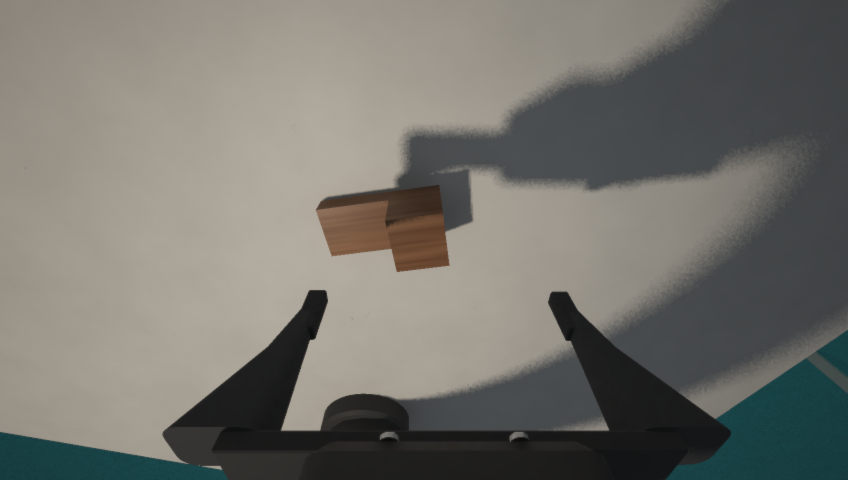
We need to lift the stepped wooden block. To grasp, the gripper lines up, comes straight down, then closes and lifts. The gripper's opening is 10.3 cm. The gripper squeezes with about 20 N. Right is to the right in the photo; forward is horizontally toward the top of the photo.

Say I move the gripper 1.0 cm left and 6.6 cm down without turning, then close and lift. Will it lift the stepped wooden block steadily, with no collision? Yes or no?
Yes

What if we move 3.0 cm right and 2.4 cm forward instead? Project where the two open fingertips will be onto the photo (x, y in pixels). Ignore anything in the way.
[389, 252] and [628, 254]

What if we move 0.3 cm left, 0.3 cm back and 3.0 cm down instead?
[336, 262] and [524, 264]

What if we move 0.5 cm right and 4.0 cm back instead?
[348, 353] and [543, 354]

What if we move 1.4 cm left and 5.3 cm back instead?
[316, 370] and [504, 370]
